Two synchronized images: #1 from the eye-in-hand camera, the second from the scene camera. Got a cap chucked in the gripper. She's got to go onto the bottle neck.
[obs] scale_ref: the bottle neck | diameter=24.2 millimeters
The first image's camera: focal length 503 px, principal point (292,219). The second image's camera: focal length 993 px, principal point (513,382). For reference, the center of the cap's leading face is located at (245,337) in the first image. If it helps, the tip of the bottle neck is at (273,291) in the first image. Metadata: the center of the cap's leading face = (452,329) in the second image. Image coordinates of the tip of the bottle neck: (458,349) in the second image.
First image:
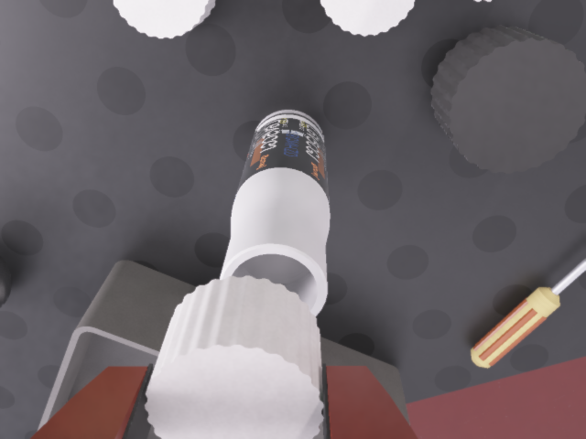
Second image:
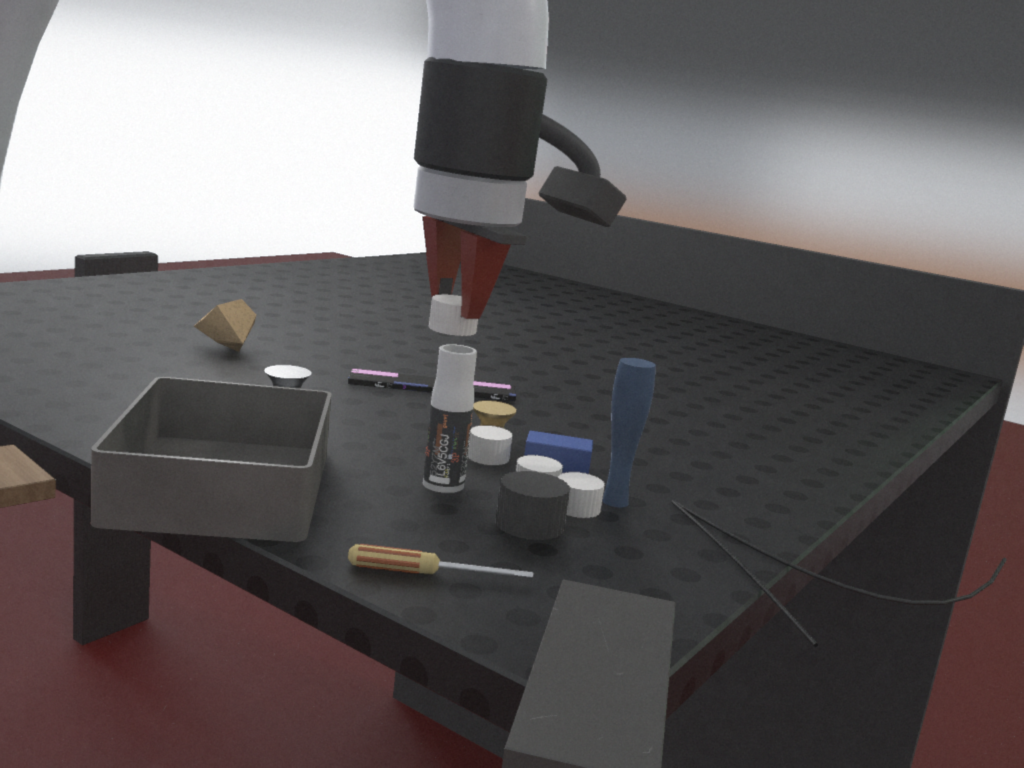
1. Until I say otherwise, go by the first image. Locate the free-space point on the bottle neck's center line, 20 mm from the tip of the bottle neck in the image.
(266,355)
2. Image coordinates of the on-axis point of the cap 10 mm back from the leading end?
(240,373)
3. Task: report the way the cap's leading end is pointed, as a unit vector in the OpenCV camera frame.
[0.01, -0.47, 0.88]
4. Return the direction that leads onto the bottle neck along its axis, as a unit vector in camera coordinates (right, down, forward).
[0.03, -0.48, 0.88]
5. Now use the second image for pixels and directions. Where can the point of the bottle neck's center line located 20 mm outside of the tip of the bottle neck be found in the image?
(461,318)
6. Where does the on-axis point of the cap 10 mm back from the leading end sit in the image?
(454,314)
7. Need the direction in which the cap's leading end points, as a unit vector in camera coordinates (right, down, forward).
[-0.14, 0.95, 0.28]
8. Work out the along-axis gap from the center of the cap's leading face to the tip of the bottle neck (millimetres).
11.9
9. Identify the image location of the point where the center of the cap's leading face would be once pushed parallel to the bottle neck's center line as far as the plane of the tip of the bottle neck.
(450,347)
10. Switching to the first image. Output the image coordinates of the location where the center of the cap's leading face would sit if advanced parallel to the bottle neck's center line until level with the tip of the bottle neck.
(251,301)
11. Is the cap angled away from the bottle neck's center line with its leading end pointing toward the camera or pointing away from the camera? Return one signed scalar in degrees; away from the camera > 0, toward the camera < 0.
1
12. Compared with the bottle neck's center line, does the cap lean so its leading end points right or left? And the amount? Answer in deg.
1° left
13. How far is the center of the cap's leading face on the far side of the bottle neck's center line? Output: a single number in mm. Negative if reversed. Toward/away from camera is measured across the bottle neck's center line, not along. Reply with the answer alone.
3.7
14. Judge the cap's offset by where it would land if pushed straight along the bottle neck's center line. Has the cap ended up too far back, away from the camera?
Yes
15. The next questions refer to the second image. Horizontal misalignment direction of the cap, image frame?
left
